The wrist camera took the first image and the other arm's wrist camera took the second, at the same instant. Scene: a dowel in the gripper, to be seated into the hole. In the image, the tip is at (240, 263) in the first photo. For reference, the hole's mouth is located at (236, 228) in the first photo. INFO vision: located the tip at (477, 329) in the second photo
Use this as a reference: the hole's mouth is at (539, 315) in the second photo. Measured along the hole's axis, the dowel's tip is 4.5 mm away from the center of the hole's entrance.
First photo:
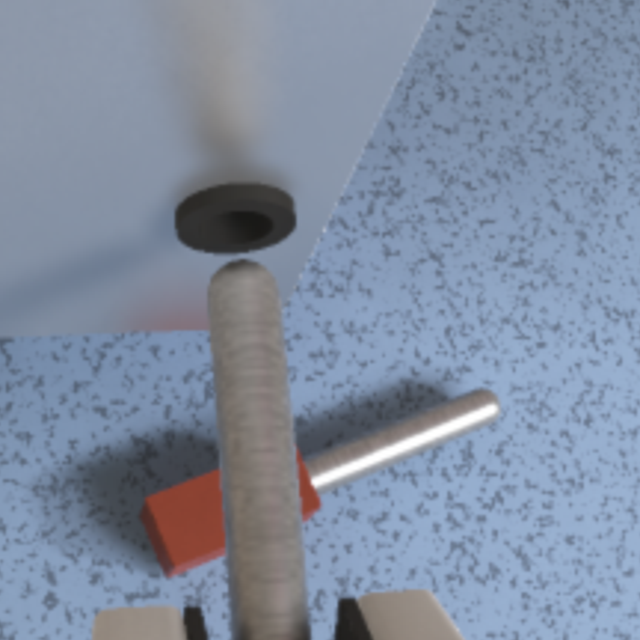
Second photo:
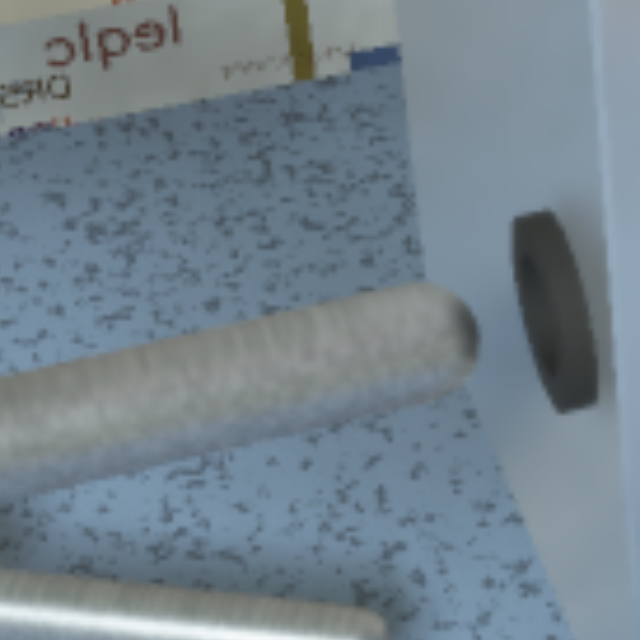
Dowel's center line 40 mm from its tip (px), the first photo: (269, 617)
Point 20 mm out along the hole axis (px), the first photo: (253, 392)
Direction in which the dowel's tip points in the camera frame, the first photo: [-0.05, -0.97, 0.22]
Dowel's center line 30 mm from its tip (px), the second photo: (51, 428)
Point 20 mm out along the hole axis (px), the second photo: (260, 381)
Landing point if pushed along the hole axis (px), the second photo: (539, 314)
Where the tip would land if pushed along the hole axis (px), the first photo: (236, 228)
